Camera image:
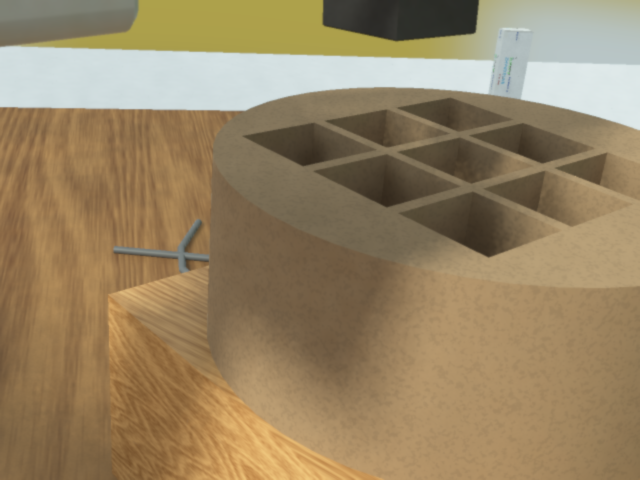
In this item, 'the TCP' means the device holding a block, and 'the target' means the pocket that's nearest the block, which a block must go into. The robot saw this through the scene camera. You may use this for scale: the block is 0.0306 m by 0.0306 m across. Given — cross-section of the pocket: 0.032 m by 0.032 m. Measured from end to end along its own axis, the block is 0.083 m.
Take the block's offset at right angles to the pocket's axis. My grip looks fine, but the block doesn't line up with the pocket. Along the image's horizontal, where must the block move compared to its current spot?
To the right of it.
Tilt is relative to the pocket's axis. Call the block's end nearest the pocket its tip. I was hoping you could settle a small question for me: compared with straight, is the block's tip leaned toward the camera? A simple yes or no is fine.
Yes
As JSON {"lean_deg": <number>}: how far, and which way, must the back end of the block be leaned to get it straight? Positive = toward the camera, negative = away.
{"lean_deg": 3}
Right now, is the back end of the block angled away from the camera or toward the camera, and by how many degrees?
Away from the camera, 3 degrees
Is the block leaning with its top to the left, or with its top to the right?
Top to the left
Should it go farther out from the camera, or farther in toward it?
Farther in toward the camera, 1 mm.
